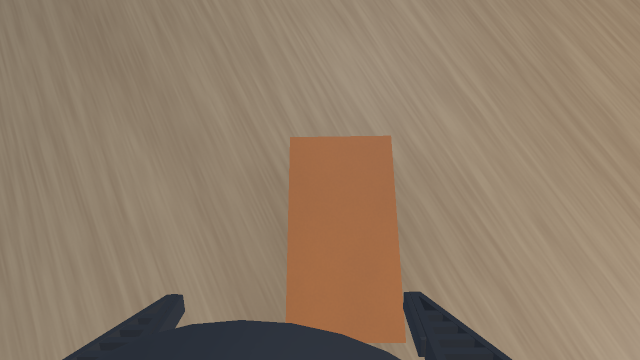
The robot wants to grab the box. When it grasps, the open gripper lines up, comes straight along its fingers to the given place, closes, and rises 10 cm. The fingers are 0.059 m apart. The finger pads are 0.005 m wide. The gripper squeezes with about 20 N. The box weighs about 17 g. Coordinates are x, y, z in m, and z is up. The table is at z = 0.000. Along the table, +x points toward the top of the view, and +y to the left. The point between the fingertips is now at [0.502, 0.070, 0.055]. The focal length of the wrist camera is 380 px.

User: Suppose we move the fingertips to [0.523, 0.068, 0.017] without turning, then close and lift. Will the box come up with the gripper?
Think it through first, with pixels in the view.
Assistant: Open fingertips: [232, 245] and [385, 242]
Their height above the table: 0.017 m
Way in: a finger hits the box at [392, 258].
Answer: No.

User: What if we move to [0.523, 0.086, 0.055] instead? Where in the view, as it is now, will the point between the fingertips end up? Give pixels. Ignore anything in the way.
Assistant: [240, 223]

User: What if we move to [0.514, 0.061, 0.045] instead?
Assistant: [326, 259]

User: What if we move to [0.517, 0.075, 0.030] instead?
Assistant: [285, 256]

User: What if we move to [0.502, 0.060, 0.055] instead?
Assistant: [329, 301]
